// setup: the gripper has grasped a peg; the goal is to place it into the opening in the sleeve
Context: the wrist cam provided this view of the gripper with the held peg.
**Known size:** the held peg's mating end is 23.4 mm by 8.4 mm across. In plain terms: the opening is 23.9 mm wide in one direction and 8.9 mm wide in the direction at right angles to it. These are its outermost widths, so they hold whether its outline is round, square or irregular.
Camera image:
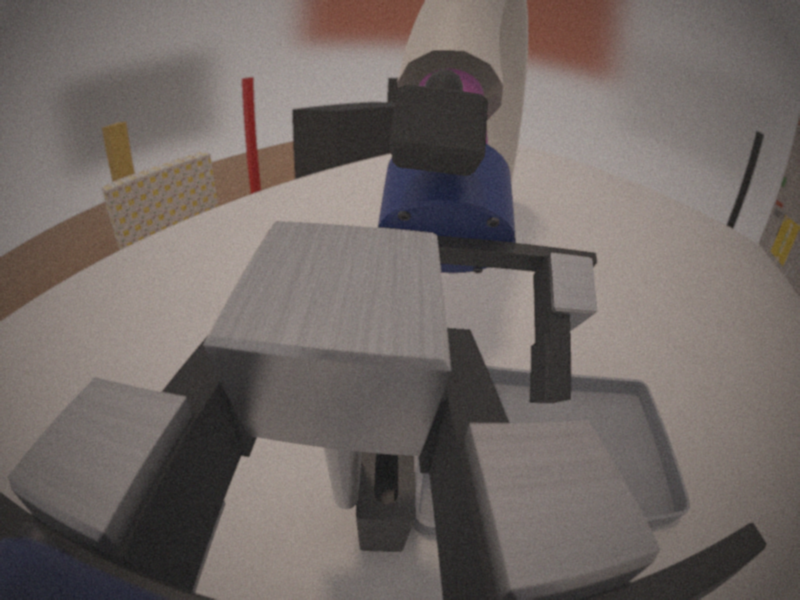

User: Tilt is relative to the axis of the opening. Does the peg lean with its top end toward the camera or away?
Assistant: toward

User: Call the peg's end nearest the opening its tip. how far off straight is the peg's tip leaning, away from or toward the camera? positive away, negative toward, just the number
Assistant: +5°

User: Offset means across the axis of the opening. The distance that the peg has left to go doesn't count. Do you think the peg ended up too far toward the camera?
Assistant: Yes

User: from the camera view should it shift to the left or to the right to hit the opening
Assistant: to the right

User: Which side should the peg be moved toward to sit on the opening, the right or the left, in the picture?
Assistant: right

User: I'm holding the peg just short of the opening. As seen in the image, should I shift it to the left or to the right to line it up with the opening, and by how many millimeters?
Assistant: To the right, 14 mm

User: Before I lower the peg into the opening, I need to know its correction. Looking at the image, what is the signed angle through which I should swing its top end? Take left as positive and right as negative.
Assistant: 2°
